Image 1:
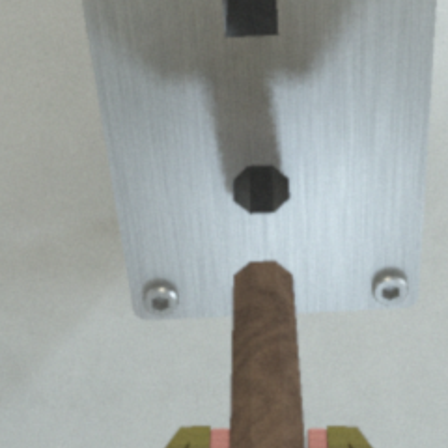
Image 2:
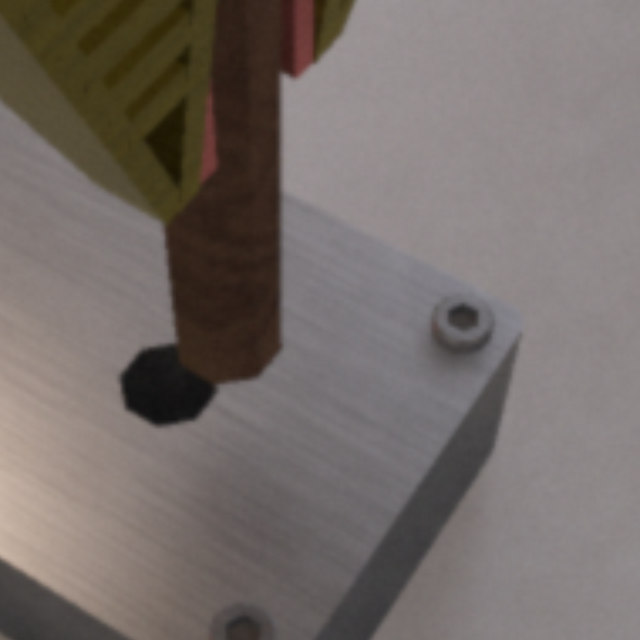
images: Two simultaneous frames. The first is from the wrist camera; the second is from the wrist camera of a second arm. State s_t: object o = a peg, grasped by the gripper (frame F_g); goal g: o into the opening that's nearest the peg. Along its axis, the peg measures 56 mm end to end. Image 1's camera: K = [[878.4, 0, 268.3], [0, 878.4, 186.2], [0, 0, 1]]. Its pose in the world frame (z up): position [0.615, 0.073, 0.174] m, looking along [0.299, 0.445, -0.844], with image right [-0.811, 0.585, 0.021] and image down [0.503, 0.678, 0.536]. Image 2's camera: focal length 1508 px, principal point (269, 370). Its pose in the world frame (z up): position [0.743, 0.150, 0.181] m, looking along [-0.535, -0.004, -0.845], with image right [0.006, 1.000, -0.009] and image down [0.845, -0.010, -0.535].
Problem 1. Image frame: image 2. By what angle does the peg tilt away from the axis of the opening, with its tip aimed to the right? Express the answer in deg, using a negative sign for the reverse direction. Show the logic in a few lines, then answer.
Tip at (228, 343)
30 mm back along its center line: (215, 127)
If it were straight, that would be at (215, 127)
The difference has a component of 0.0 px to the right
At about 13.07 px/mm, that's 0.0 / 13.07 = 0.0 mm
Its back end leans asin(0.0 / 30) = 0° that way
=> 0
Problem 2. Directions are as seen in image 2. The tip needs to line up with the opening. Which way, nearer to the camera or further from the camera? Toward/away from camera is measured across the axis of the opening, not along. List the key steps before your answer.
Image 2: tip at (228, 343), opening at (168, 384)
Image 1: tip at (263, 282), opening at (260, 189)
Let g be the gap along the axis, d the offset away from image 2's camera, and s the offset to the right in image 2
s ≈ 6.2 mm
In image 2 it looks 3.1 mm out along the axis: 0.53 g + 0.85 d - 0.03 s = 3.1
In image 1 it looks 14.7 mm out along the axis: 0.54 g - 0.55 d + 0.64 s = 14.7
Solving: g = 14.6 mm, d = -5.2 mm
=> further
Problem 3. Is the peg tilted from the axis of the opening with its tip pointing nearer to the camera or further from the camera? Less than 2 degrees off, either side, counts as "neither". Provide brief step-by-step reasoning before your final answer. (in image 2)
Tip at (228, 343)
30 mm back along its center line: (215, 127)
If it were straight, that would be at (215, 127)
The difference has a component of 0.0 px further from the camera
At about 9.91 px/mm, that's 0.0 / 9.91 = 0.0 mm
Its back end leans asin(0.0 / 30) = 0° that way
=> neither
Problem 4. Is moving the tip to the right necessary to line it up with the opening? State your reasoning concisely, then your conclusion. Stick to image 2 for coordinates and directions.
Tip at (228, 343), opening at (168, 384)
Gap along the axis ≈ 14.6 mm
Pushed straight in, it lands at (232, 422)
Its miss has a component of 60.6 px to the right
Scale that way ≈ 9.78 px/mm
Offset = 60.6 / 9.78 = 6.2 mm
=> no
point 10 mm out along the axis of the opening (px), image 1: (261, 223)
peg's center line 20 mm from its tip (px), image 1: (265, 371)
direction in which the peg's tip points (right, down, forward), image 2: [0.01, 0.54, 0.84]
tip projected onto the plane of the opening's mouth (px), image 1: (261, 229)
